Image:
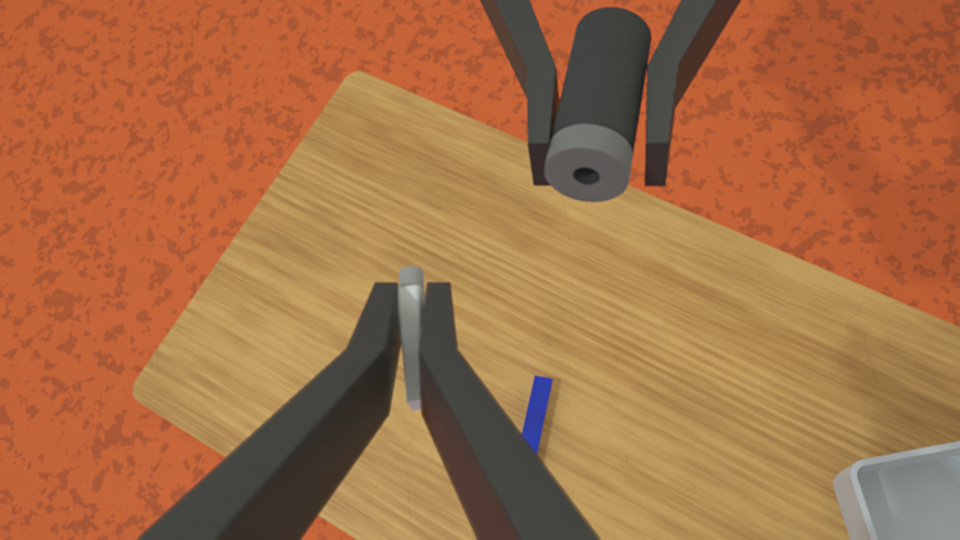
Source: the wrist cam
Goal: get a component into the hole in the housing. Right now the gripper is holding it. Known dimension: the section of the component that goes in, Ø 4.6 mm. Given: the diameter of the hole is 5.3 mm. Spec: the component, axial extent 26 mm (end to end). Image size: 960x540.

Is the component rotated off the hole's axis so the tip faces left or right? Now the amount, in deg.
17° left
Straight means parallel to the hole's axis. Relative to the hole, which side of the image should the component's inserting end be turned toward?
Right
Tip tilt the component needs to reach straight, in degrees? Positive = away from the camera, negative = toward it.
+3°
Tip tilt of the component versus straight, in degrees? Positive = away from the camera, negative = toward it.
-3°
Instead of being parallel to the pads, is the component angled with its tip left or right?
Left
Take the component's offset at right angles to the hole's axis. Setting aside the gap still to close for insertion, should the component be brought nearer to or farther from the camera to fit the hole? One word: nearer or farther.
nearer
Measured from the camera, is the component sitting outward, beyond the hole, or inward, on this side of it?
Outward
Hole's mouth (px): (586, 176)
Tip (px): (411, 271)
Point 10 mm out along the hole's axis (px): (578, 216)
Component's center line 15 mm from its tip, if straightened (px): (389, 342)
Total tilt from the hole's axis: 17°
